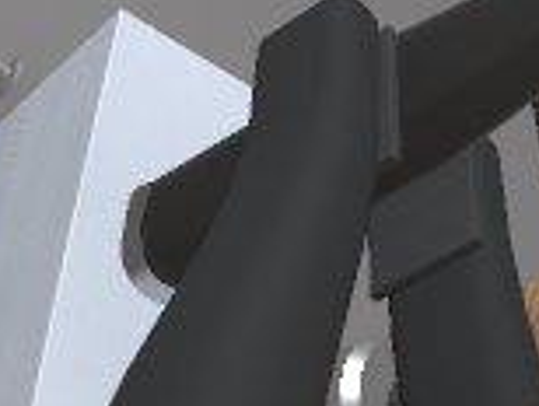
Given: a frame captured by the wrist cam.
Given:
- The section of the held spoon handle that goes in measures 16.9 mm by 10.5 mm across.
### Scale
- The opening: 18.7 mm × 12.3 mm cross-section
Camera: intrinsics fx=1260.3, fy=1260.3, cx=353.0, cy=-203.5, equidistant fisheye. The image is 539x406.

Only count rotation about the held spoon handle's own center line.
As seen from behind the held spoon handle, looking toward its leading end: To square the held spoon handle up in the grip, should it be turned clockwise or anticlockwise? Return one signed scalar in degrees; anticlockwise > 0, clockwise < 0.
-24
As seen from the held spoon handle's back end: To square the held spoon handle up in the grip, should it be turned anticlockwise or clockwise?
Clockwise
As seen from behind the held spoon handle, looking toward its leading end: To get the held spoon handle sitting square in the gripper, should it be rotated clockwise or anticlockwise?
Clockwise
